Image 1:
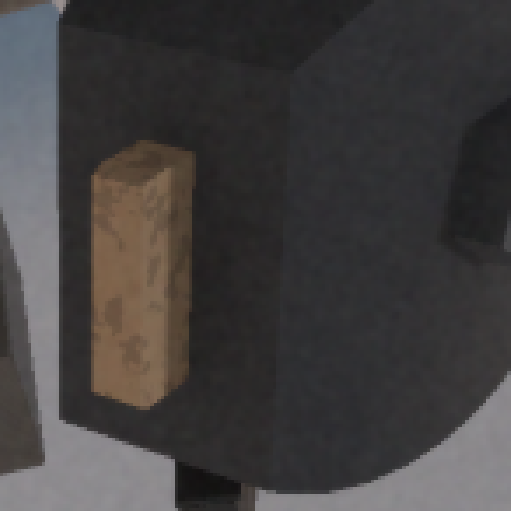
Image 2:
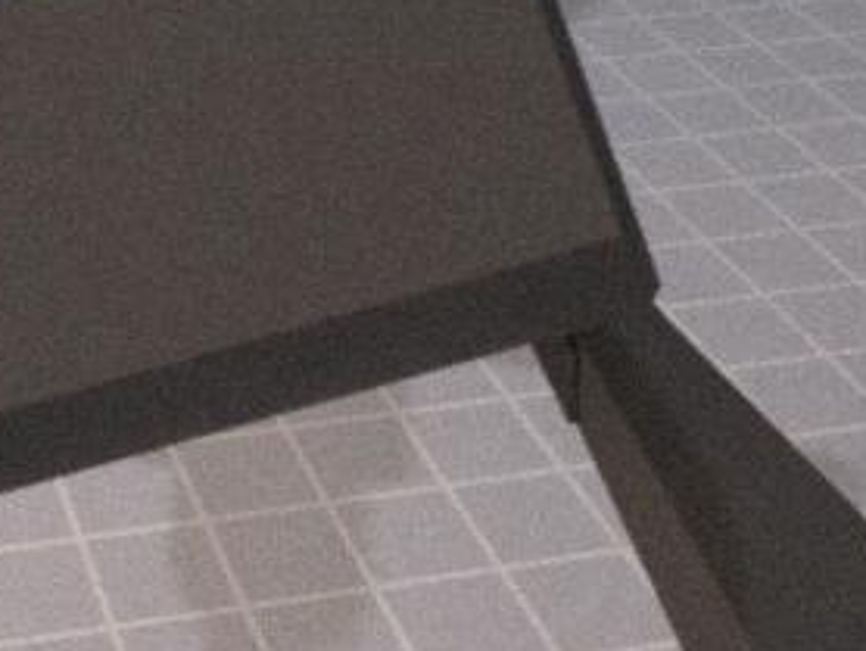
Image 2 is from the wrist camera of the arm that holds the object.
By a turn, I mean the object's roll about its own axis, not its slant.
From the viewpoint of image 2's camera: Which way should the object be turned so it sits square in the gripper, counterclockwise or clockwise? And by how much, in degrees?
13° clockwise

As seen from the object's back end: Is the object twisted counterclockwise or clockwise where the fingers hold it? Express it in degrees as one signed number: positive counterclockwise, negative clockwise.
13

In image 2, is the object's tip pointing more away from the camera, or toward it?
Away
